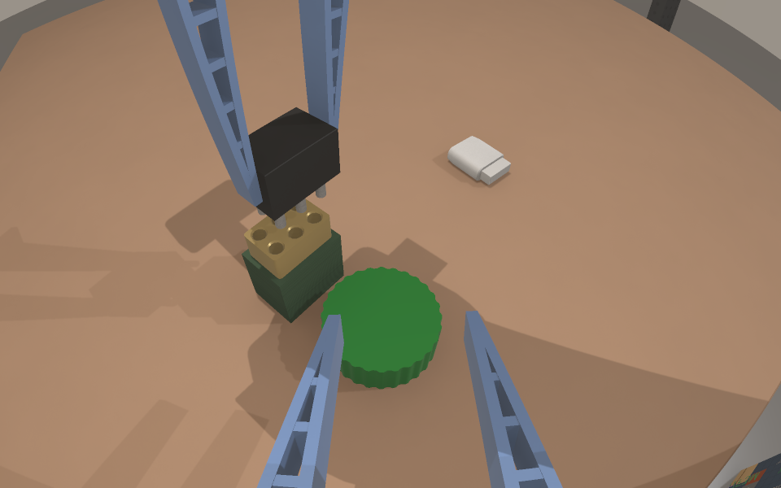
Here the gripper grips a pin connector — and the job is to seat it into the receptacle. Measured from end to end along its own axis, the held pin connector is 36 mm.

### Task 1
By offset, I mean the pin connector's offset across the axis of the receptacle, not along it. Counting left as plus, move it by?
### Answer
4.5 mm
